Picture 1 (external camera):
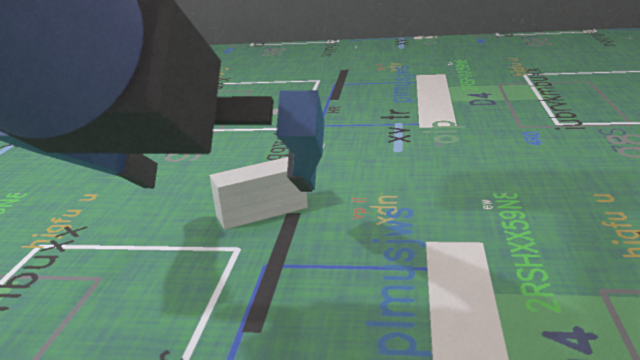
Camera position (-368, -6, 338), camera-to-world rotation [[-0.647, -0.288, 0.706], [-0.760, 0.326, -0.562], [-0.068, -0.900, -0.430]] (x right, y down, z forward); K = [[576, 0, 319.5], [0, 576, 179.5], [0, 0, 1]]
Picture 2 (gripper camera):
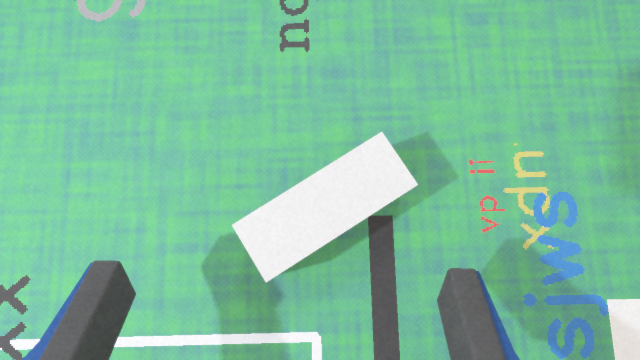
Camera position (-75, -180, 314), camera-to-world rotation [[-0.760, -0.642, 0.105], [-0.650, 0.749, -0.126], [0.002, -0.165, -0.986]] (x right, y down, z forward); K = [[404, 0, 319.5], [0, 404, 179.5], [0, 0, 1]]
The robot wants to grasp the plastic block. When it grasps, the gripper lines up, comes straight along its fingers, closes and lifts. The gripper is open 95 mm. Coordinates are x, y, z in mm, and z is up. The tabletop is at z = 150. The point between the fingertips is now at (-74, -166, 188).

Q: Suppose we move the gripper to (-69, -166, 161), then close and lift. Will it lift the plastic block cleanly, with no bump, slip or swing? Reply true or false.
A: false

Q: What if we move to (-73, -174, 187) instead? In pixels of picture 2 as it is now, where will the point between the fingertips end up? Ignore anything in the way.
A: (301, 259)
